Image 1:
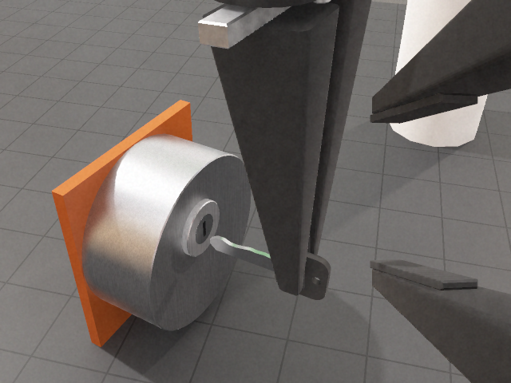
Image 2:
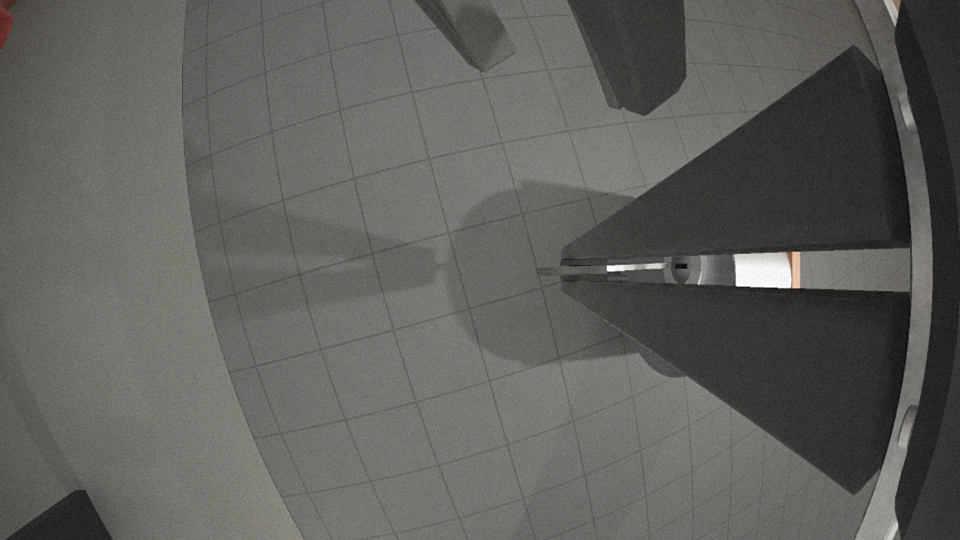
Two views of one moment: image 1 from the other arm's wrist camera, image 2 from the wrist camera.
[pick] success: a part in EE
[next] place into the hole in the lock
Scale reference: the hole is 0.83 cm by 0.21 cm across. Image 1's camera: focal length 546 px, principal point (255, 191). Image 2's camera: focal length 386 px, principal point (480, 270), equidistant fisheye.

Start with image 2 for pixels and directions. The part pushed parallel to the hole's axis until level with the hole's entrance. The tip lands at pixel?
(674, 265)

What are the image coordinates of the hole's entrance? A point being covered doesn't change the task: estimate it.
(681, 266)

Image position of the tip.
(667, 265)

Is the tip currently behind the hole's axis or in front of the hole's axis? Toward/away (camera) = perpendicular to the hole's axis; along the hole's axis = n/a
Behind

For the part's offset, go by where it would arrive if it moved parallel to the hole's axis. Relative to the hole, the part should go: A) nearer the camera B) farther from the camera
A

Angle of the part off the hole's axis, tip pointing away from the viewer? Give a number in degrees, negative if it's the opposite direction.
-1

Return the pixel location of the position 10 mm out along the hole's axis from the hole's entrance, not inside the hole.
(661, 266)

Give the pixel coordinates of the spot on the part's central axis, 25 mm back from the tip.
(614, 268)

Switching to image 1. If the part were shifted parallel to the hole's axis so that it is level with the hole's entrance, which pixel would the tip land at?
(204, 237)

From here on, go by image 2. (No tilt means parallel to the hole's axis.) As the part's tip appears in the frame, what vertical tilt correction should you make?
Tip tilted down

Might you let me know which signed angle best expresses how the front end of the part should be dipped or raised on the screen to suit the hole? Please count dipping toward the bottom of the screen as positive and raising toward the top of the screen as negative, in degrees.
+3°

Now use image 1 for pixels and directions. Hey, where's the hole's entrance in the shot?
(204, 228)

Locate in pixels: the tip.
(211, 240)

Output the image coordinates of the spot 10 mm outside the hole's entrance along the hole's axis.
(223, 236)

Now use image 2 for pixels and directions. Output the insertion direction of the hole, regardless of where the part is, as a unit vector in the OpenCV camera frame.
[0.99, 0.00, 0.15]

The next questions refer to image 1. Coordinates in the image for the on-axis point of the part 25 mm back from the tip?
(262, 258)

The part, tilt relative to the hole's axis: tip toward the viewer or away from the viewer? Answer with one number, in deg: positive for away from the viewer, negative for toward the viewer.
-2

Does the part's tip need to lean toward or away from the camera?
It needs to lean away from the camera.

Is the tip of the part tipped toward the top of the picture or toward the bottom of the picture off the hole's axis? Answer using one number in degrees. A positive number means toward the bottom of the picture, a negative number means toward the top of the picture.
1
